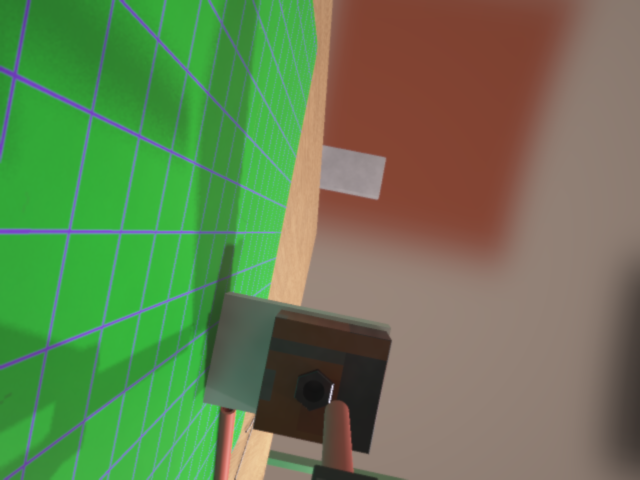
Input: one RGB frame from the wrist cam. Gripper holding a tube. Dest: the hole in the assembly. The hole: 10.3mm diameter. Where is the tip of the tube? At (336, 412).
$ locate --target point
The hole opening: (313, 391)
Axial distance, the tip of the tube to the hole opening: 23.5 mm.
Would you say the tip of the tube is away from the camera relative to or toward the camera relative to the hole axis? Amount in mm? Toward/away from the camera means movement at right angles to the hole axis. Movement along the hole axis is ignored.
away, 1.3 mm
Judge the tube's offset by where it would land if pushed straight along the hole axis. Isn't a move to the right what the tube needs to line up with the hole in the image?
No
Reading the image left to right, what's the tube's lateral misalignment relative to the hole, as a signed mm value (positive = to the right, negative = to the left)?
+10.8 mm
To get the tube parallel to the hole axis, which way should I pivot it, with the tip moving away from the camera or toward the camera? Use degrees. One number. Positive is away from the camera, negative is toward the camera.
-0.3
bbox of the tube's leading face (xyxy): [324, 400, 348, 424]
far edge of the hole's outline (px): (312, 402)
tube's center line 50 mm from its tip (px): (337, 462)
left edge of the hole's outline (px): (302, 390)
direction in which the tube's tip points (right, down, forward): [0.03, 0.02, 1.00]
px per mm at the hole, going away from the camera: 2.2
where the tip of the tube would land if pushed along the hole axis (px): (336, 395)
